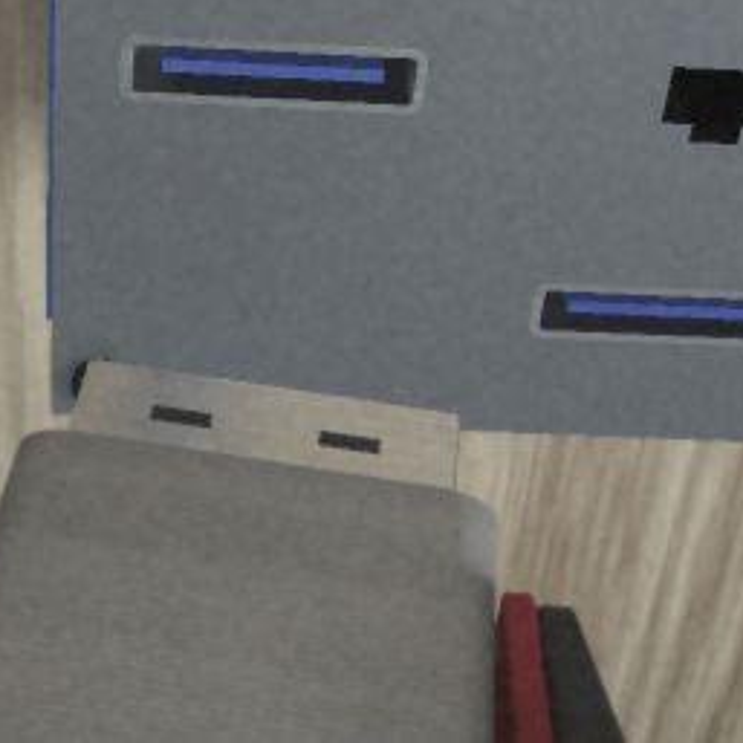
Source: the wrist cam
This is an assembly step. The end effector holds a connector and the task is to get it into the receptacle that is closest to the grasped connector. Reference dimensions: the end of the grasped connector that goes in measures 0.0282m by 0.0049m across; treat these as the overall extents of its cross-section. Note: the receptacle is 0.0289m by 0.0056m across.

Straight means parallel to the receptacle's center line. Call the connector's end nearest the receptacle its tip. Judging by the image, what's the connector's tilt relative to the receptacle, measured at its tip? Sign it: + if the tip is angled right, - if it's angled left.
9.0°
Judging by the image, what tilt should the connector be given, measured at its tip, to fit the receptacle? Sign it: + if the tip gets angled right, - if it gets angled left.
-9.0°
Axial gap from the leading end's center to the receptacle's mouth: 46 mm
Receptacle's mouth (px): [273, 75]
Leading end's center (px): [270, 407]
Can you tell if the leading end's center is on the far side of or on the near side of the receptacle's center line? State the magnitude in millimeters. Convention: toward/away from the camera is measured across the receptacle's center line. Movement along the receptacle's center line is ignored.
1 mm to the far side
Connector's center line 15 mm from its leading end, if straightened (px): [275, 563]
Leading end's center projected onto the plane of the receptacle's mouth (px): [260, 85]
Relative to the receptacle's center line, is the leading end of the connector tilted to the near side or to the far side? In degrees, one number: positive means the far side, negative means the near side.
-2.6
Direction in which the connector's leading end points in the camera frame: [0.14, -0.51, 0.85]
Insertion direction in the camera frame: [-0.02, -0.47, 0.88]
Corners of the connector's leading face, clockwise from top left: [89, 356], [460, 412], [451, 457], [89, 402]
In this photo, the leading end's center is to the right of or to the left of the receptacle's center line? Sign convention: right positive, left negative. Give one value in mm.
-1
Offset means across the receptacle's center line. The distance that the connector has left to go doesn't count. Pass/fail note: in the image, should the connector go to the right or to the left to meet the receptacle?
To the right
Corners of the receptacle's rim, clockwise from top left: [130, 43], [418, 58], [412, 105], [129, 91]
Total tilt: 9.3 degrees
